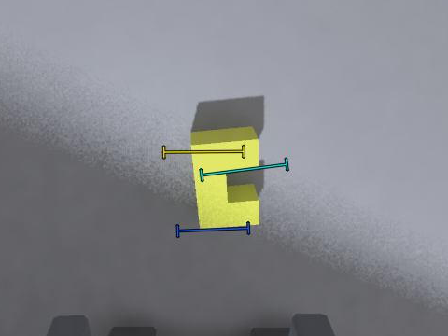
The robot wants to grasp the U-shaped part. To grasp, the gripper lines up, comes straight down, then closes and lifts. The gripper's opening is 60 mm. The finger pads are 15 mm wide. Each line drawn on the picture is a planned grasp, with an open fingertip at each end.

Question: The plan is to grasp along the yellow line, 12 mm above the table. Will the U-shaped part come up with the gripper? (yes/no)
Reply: no
